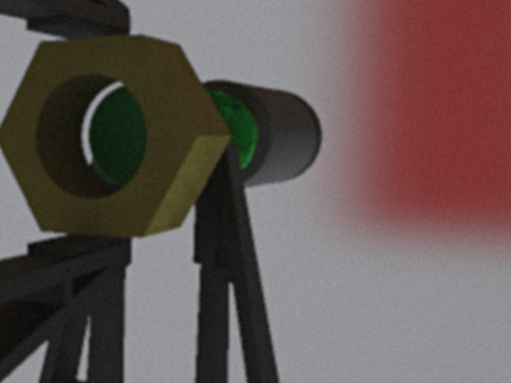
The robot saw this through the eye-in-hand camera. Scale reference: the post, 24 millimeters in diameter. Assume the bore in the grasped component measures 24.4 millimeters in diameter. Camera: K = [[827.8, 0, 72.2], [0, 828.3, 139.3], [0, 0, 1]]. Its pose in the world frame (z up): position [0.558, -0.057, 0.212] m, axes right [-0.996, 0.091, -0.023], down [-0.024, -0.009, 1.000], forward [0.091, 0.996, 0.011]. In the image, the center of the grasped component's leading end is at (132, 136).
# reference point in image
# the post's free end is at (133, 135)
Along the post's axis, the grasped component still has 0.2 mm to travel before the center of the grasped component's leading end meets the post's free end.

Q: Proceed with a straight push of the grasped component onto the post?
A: Yes. It's lined up and straight, so guide it straight on.

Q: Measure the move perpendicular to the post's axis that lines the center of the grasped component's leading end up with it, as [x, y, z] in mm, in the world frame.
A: [-0.2, -0.1, -0.1]

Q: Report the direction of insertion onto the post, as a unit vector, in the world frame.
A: [-0.40, 0.92, 0.00]

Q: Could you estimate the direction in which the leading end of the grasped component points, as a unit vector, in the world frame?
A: [-0.39, 0.92, -0.01]

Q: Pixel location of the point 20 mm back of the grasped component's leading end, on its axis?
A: (90, 136)

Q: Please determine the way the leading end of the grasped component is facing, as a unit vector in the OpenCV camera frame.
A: [0.47, -0.01, 0.88]

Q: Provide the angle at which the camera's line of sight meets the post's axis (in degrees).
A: 24°

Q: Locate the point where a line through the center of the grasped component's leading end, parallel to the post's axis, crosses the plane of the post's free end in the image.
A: (133, 136)
